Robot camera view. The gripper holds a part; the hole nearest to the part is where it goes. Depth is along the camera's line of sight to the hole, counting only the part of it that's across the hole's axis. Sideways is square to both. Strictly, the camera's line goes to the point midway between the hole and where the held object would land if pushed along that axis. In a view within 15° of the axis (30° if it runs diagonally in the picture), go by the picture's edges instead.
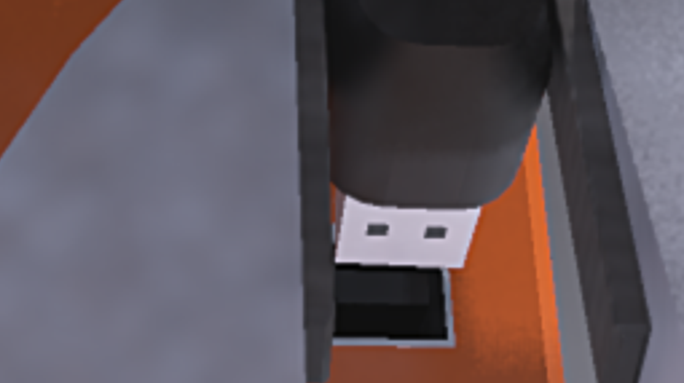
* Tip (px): (396, 212)
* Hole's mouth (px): (383, 283)
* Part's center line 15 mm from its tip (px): (419, 108)
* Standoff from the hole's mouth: 9 mm
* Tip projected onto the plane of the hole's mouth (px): (381, 257)
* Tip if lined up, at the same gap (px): (398, 239)
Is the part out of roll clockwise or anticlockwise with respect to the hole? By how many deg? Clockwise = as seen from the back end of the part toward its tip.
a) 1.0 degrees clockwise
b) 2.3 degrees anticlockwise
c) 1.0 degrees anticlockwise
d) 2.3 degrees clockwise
d
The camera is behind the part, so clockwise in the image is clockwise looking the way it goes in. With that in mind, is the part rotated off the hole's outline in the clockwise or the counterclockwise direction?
It's rotated off in the clockwise direction.
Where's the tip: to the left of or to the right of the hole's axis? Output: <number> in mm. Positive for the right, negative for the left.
-1
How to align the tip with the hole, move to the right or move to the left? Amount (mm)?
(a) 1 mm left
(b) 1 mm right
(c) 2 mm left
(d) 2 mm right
b
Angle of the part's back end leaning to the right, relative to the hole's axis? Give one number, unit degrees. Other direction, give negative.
-2.2
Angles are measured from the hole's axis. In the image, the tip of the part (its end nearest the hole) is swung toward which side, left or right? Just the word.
right
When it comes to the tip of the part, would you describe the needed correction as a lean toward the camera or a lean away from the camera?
Away
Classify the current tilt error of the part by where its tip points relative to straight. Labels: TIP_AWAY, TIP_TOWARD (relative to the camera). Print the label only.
TIP_TOWARD
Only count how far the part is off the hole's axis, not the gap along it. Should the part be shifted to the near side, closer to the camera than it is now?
Yes
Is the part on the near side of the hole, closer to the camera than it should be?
No
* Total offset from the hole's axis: 2 mm
